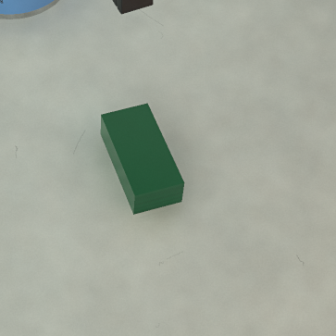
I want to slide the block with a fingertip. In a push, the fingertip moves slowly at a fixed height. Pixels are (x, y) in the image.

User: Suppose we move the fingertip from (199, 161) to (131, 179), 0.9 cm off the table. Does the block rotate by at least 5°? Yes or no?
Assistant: Yes
